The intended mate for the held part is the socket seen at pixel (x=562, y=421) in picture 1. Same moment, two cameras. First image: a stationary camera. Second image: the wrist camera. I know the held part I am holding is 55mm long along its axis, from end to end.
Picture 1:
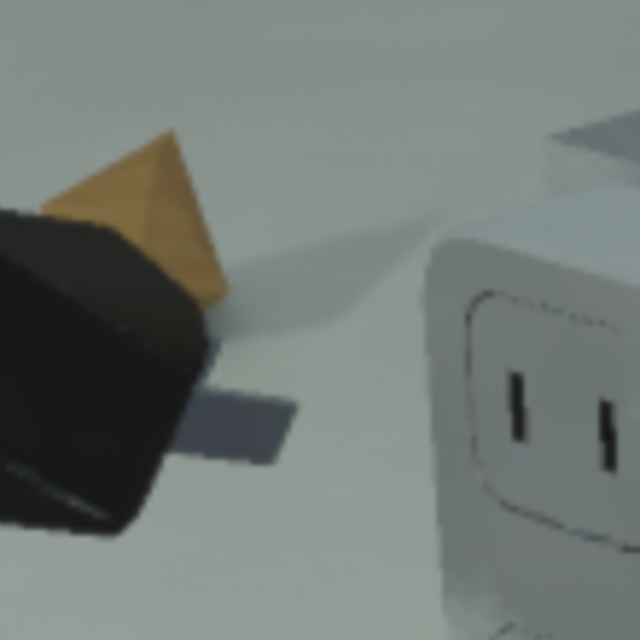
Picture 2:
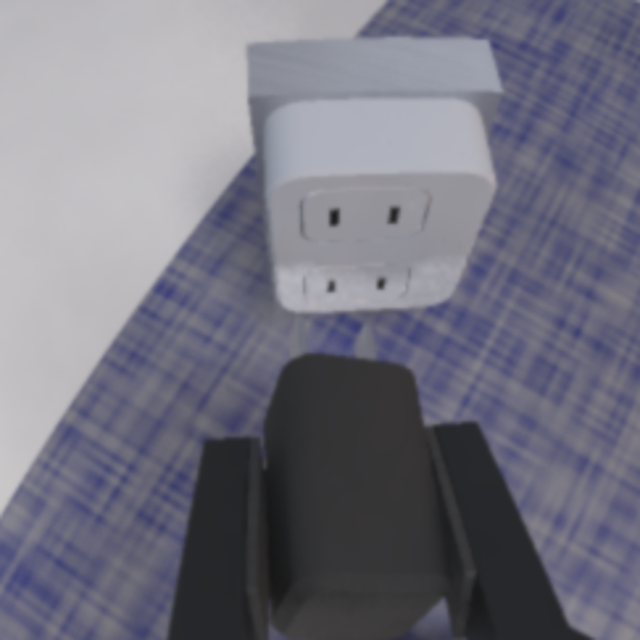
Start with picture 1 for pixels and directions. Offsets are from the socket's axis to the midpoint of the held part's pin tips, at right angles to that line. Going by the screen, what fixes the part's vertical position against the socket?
Bring it lower
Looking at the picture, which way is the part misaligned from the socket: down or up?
Up
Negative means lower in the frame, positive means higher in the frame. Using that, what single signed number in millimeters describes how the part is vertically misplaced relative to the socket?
+11 mm
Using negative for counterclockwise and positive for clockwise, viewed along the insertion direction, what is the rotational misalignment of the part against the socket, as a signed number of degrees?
+16°
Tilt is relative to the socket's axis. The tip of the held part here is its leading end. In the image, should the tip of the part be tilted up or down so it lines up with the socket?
up
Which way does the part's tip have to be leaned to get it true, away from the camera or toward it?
Toward
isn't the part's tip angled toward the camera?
no
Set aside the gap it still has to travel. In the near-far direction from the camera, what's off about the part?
It's too far from the camera.
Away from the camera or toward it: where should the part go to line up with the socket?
Toward it
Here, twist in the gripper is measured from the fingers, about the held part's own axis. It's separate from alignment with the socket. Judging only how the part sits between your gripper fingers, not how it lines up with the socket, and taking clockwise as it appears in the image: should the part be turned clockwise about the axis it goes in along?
No
